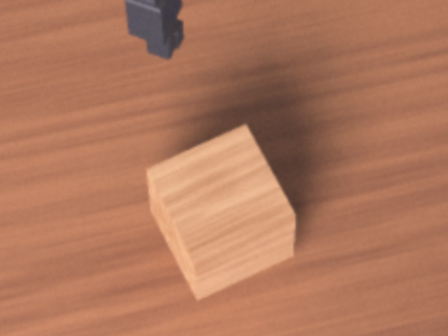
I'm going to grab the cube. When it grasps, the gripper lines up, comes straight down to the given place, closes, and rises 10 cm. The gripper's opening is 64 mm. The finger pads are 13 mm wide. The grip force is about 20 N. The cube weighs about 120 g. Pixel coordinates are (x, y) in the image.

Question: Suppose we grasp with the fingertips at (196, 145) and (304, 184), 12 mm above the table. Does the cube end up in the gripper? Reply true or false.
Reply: false
